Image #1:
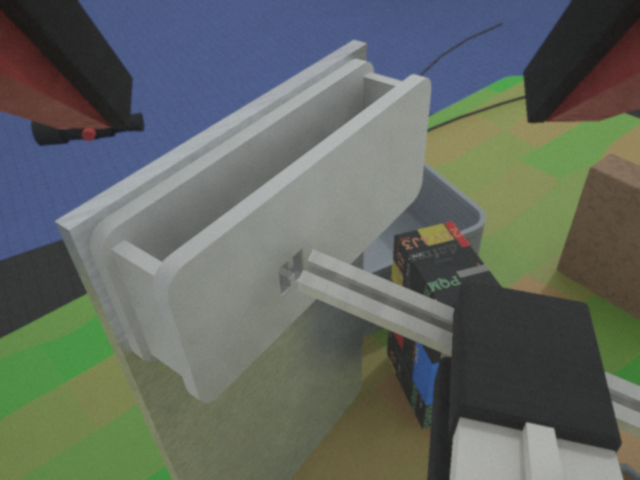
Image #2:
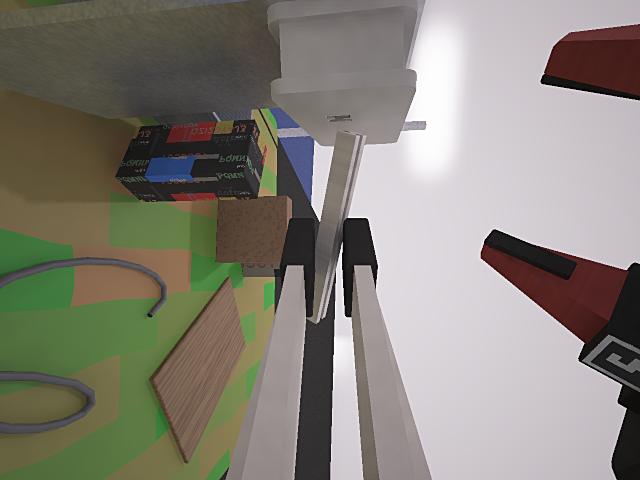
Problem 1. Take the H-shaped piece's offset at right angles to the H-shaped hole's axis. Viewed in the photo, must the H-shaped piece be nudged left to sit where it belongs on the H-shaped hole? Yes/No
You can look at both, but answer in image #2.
Yes
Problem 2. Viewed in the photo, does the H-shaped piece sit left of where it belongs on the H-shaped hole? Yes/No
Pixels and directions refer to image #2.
No
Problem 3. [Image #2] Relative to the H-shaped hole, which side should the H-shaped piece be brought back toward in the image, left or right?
Left
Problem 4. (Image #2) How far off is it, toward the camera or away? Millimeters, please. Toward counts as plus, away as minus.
+1.6 mm
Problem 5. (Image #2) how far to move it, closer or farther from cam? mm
farther, 1.6 mm
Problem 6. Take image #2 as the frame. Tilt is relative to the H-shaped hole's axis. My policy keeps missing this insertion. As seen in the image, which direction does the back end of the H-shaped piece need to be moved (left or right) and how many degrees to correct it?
Right, 13 degrees
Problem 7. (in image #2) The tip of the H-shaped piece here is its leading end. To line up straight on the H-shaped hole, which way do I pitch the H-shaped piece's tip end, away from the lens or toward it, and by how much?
Away from the lens, 18°
